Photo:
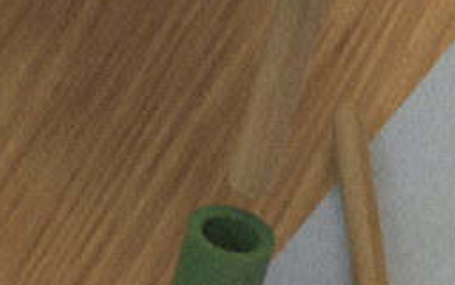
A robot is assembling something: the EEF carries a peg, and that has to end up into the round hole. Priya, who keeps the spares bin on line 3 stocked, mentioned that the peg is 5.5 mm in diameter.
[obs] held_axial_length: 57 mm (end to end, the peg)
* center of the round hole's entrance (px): (231, 232)
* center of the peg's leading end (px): (248, 190)
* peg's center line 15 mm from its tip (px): (277, 87)
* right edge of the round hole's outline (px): (260, 240)
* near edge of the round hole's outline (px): (227, 248)
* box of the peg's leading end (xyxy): [232, 180, 263, 199]
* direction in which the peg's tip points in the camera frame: [-0.31, 0.70, 0.65]
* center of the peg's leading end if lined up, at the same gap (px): (244, 185)
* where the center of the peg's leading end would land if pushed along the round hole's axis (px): (234, 236)
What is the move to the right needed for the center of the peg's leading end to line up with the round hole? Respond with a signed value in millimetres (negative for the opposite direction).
-0.5
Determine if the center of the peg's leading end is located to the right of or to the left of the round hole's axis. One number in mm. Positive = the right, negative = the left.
0.5
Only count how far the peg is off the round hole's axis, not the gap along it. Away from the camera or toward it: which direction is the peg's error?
Toward the camera.
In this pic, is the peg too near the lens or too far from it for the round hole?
Too near
